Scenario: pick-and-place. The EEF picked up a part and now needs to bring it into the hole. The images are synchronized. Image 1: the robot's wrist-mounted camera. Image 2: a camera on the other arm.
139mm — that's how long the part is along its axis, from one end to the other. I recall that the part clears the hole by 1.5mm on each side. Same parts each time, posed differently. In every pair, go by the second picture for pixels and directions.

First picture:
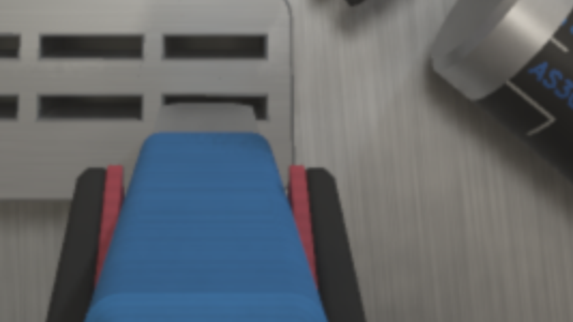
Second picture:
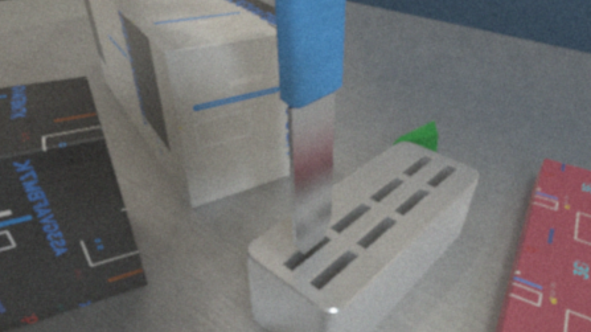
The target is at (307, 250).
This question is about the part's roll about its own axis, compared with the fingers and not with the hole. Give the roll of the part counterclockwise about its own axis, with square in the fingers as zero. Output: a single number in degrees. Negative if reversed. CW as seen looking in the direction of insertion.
0
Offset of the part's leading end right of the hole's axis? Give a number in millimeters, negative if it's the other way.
1.8
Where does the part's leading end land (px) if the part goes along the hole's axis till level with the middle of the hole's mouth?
(312, 249)
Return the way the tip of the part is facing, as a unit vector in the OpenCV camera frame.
[0.00, 0.80, 0.60]

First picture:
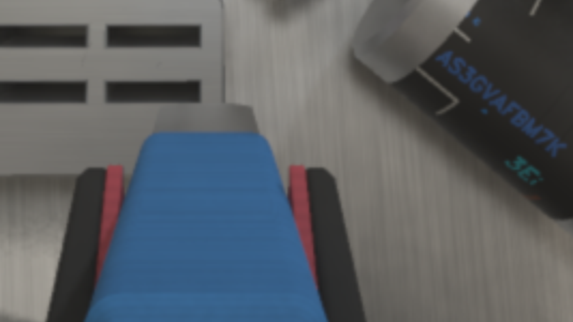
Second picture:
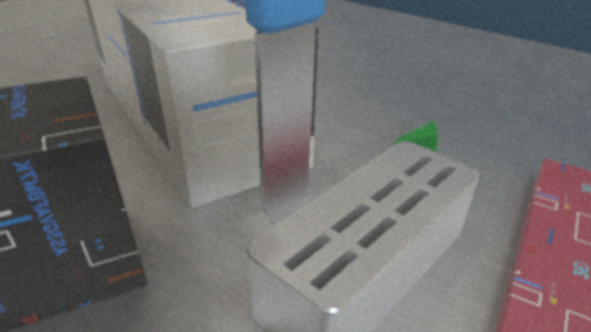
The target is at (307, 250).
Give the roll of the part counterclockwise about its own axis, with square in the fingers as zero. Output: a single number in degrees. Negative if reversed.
0
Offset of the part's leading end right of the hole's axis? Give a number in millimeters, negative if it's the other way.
-7.7
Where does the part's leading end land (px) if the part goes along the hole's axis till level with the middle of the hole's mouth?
(285, 269)
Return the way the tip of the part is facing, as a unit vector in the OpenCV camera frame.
[-0.04, 0.80, 0.60]

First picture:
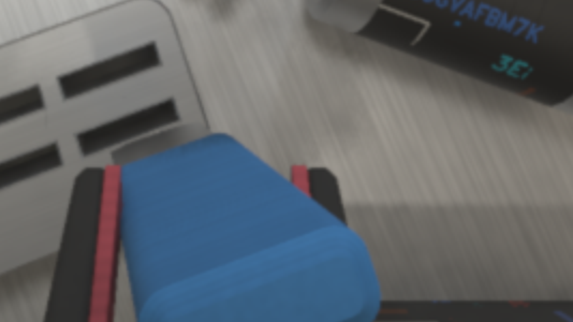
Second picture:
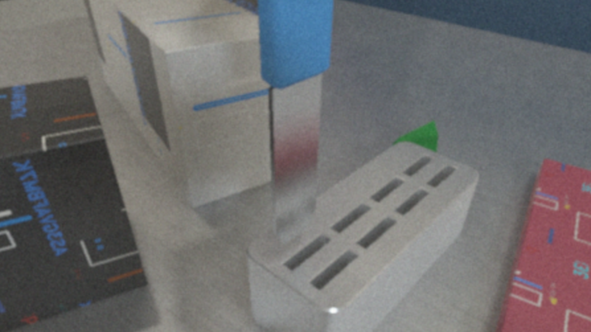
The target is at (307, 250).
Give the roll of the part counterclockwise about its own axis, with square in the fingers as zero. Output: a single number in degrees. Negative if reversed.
18
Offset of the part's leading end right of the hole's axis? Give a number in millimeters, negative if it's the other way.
-4.8
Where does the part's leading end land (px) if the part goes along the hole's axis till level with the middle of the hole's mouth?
(294, 253)
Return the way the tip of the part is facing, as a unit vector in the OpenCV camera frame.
[-0.03, 0.79, 0.61]

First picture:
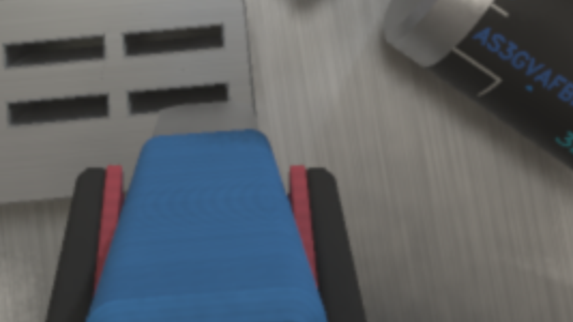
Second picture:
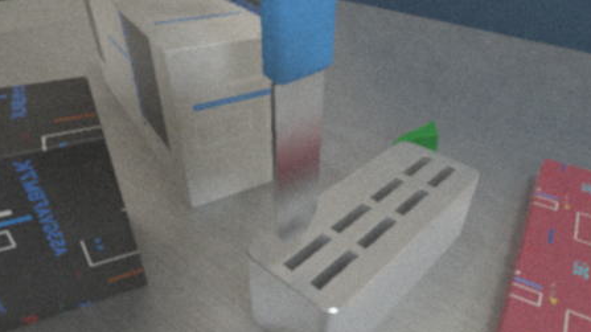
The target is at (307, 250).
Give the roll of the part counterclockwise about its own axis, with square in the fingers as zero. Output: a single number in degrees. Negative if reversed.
4
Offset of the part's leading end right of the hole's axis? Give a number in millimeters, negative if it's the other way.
-4.2
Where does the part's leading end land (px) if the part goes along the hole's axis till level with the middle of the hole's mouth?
(295, 259)
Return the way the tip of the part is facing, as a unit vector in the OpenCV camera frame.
[-0.03, 0.79, 0.61]
